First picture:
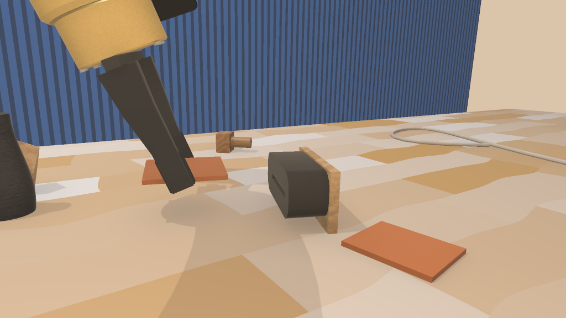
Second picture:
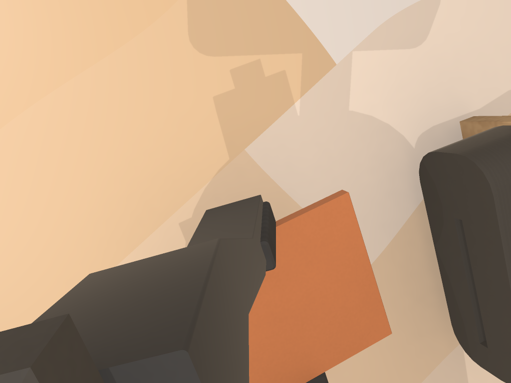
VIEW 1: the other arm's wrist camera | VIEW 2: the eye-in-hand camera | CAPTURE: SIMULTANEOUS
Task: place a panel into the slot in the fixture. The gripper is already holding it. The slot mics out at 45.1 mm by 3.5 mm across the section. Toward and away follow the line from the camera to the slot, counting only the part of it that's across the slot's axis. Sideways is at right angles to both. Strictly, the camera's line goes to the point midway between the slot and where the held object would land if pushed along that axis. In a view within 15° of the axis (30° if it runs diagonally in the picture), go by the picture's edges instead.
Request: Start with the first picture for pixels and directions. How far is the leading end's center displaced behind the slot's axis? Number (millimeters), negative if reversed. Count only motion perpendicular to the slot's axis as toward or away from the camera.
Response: 21.5
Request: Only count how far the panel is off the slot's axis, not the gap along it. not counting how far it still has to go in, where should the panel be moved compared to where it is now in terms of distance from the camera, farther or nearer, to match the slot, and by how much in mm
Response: nearer, 21.5 mm
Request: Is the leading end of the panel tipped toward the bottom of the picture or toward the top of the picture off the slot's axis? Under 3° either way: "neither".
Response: neither
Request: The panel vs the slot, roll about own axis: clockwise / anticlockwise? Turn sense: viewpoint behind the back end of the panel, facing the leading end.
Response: Clockwise
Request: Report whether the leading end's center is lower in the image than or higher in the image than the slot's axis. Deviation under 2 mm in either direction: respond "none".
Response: Higher
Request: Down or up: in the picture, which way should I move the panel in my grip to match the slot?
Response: down
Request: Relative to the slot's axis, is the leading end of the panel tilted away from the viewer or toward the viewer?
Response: Away
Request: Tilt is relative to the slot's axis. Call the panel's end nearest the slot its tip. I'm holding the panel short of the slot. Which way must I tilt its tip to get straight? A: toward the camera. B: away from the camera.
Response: A
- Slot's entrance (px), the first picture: [278, 185]
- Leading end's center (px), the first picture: [224, 167]
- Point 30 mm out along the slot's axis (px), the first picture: [234, 186]
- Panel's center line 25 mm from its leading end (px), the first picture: [188, 169]
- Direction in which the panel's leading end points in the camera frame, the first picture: [0.96, -0.05, 0.27]
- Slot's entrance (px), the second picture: [471, 284]
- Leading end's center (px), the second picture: [368, 264]
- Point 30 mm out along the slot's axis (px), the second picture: [390, 322]
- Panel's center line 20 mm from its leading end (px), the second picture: [304, 298]
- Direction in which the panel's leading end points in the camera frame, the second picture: [0.89, -0.41, 0.21]
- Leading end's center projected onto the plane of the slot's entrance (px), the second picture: [475, 217]
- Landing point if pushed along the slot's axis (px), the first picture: [272, 165]
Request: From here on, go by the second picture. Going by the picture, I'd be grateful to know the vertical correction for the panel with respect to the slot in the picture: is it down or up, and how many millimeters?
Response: Down, 16.9 mm
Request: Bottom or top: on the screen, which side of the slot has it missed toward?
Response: top
